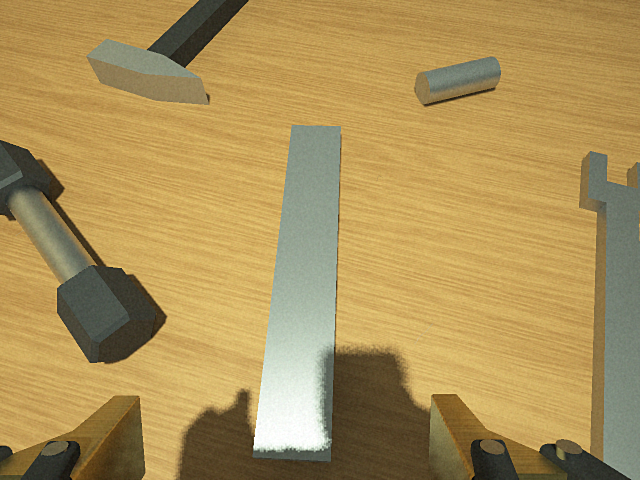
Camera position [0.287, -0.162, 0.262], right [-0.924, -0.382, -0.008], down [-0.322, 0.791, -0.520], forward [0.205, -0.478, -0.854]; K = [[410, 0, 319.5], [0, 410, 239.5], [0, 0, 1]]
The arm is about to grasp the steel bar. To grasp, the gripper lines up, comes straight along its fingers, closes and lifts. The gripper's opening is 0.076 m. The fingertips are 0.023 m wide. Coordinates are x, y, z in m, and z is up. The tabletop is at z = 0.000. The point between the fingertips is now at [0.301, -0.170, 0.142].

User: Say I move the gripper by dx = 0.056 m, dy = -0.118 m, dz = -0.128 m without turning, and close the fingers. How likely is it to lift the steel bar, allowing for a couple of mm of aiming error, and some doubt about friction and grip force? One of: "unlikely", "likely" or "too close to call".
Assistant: too close to call

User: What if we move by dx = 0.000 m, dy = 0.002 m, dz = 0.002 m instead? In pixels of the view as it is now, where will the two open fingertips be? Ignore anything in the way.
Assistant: [134, 444] and [429, 443]

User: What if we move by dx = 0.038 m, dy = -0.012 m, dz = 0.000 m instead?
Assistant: [61, 340] and [316, 339]

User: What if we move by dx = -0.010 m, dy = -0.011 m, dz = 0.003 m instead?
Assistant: [195, 407] and [480, 406]

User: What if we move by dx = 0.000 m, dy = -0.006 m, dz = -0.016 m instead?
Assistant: [173, 422] and [422, 421]

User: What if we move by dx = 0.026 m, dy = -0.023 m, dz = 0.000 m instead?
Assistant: [117, 321] and [366, 320]

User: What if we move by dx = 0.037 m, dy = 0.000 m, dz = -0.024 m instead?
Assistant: [78, 397] and [305, 396]

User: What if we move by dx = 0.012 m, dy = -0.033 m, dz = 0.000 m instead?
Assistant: [171, 311] and [417, 309]
